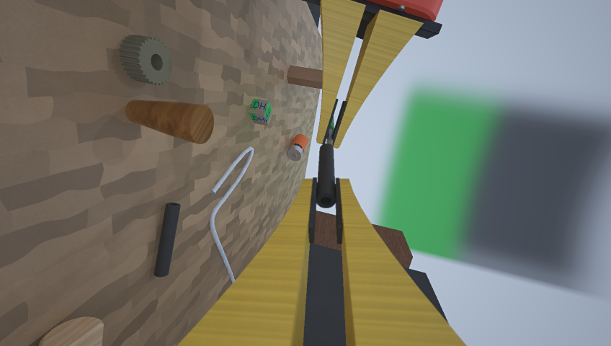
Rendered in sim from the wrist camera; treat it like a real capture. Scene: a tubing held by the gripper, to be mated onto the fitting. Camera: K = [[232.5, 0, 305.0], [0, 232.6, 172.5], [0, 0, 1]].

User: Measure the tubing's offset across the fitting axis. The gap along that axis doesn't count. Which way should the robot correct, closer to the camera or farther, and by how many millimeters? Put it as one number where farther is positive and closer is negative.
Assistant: +2.1 mm
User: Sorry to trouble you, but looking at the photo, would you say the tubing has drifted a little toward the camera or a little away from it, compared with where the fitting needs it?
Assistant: toward
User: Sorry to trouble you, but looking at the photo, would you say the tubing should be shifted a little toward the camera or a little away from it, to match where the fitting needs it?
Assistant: away
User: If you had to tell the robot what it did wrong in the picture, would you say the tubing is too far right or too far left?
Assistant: I'd say it's too far left.
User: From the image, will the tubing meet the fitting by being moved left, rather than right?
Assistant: No
